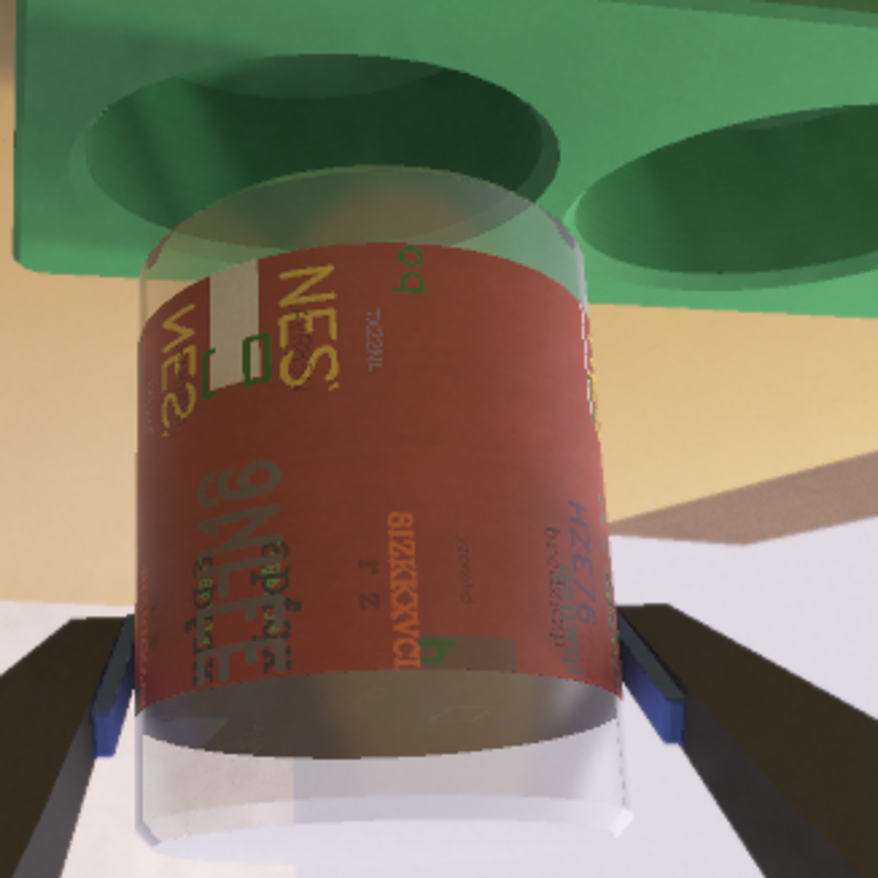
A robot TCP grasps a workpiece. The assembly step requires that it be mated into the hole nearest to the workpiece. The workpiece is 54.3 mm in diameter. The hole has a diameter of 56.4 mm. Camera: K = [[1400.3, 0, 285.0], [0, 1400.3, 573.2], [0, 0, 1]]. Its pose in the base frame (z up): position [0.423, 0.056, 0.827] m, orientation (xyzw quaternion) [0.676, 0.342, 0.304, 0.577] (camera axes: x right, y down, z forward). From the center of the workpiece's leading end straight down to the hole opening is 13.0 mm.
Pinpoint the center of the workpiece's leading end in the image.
(359, 279)

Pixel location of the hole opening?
(313, 178)

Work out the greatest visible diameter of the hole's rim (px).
458

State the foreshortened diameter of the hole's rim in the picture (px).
197

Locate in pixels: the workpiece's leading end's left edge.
(157, 287)

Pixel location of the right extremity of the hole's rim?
(541, 170)

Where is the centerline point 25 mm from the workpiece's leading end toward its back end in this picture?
(366, 469)

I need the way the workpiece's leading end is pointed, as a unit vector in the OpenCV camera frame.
[-0.02, -0.96, 0.28]

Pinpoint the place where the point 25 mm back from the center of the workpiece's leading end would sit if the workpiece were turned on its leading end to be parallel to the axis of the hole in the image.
(363, 477)

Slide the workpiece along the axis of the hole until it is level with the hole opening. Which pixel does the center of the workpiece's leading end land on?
(356, 180)

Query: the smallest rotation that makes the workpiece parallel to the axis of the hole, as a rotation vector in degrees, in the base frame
[5, 6, 0]

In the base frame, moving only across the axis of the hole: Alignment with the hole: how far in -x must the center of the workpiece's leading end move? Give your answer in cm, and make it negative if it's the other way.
0.4

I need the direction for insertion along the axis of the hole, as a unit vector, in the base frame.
[0.00, 0.00, -1.00]

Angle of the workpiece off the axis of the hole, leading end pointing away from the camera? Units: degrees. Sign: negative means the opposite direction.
7.8

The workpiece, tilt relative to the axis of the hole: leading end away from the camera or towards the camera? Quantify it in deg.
7.8° away

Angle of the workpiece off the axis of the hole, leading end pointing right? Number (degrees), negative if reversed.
-0.7

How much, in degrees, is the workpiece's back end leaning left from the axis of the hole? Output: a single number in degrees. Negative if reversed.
-0.7

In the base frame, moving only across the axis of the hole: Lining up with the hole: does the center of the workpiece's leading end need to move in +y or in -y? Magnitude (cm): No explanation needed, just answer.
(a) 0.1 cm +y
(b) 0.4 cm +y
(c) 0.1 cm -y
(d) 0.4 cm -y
d
